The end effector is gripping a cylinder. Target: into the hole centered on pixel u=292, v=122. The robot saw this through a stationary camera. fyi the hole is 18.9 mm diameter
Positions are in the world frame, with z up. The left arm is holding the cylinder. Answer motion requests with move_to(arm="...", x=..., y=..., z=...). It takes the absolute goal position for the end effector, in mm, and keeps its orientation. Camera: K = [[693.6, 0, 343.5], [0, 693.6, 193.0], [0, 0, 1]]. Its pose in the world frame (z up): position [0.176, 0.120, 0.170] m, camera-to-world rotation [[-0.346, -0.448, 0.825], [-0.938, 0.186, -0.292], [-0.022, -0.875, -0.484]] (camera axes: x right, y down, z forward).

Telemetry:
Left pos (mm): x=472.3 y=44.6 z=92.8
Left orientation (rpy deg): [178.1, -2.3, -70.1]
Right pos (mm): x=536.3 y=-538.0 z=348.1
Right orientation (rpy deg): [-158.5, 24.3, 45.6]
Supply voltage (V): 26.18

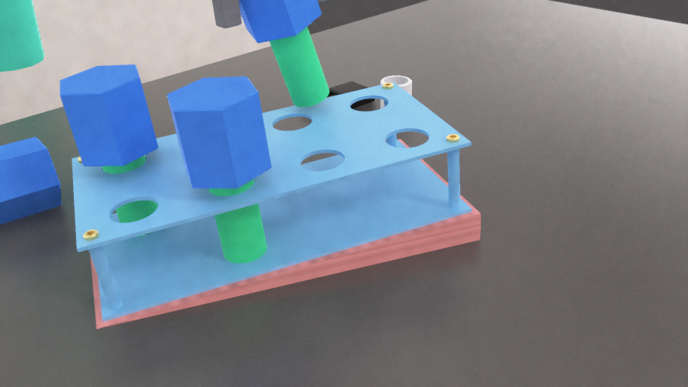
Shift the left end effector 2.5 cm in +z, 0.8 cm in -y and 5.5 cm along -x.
move_to(arm="left", x=417.3, y=36.6, z=117.8)
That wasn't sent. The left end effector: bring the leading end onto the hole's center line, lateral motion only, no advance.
move_to(arm="left", x=459.7, y=58.6, z=91.6)
